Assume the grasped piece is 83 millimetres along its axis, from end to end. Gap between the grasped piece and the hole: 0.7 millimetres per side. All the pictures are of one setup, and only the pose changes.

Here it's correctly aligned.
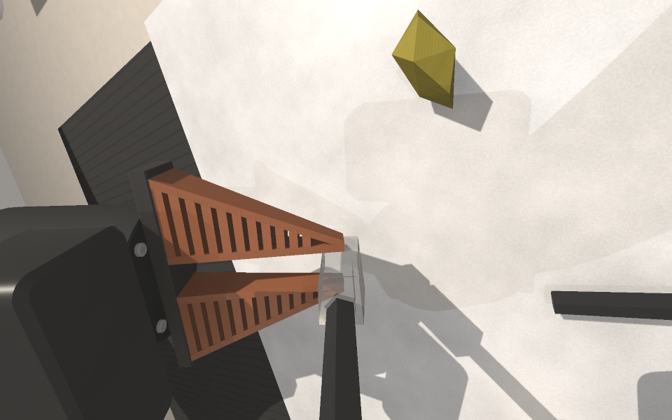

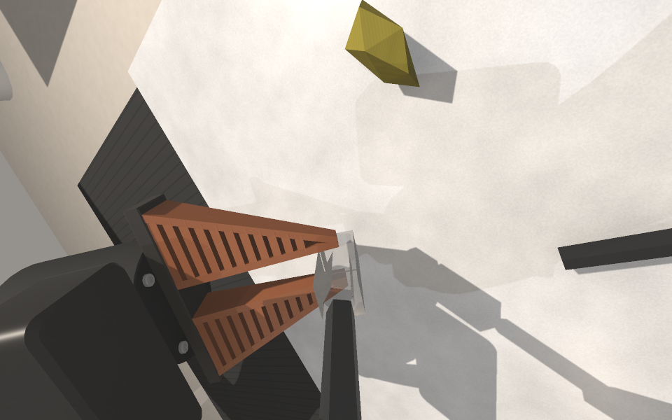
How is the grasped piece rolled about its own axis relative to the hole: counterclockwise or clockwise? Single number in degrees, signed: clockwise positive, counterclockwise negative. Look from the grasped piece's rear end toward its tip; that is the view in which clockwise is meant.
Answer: 0
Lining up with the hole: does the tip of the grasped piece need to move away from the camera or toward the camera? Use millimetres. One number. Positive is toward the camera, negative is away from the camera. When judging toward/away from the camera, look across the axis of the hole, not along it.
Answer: 0
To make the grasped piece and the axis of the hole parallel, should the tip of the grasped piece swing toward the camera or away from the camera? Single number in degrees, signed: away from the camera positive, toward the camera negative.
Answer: 0
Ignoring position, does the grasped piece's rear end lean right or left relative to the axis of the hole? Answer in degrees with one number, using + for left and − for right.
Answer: 0
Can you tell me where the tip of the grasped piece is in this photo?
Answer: [340, 309]
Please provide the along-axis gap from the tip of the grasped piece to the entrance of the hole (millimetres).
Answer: 5 mm

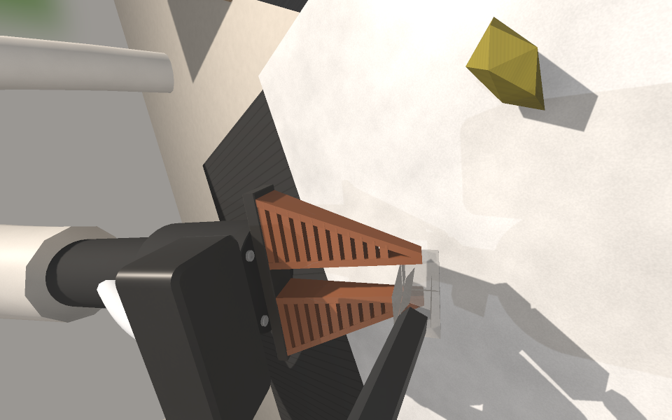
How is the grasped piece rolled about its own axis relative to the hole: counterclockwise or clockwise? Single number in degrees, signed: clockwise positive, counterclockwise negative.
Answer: 8
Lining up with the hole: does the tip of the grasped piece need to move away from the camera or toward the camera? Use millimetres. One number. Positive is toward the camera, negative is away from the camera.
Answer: -4
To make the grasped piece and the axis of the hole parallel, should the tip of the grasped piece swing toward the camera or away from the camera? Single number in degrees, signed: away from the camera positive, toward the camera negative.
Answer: 2
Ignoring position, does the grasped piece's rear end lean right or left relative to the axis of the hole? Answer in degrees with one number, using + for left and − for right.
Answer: 10
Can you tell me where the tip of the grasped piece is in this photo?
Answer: [413, 320]
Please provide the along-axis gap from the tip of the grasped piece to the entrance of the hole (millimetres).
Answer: 7 mm

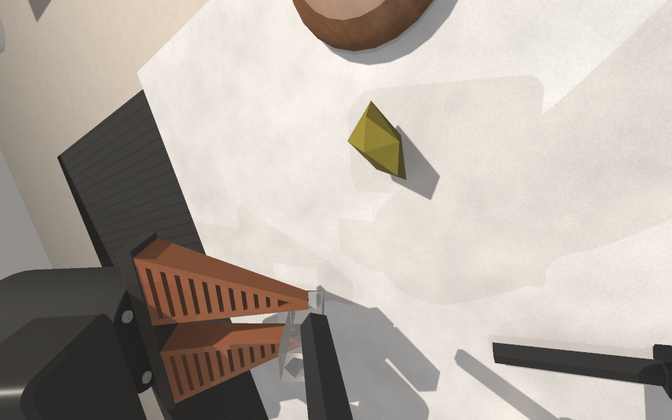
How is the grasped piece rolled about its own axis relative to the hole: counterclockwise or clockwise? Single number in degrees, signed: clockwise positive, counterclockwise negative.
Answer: 0
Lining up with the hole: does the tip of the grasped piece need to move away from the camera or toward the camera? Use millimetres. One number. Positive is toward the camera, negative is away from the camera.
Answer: -29
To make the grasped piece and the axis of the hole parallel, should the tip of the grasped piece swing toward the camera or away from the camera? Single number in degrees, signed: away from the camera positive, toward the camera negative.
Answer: -10
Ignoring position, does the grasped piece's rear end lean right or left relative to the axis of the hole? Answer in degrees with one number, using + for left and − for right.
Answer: -10
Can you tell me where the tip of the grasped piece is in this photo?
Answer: [314, 324]
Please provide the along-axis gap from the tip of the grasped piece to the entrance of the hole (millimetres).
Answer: 7 mm

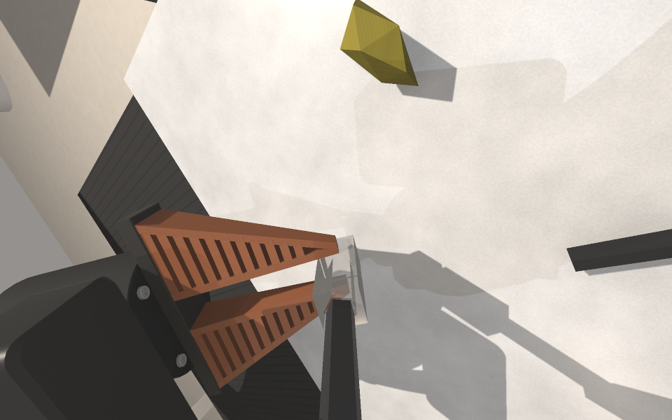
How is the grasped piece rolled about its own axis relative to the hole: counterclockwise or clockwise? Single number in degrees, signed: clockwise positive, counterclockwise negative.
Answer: 0
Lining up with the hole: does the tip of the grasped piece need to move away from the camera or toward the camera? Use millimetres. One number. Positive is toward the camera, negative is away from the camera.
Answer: 0
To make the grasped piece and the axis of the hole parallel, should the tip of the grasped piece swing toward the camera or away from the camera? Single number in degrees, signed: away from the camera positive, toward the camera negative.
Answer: 0
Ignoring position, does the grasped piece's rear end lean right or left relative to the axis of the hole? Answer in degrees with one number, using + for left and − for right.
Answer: 0
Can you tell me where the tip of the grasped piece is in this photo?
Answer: [340, 309]
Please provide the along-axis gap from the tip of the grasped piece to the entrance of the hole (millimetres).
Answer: 0 mm
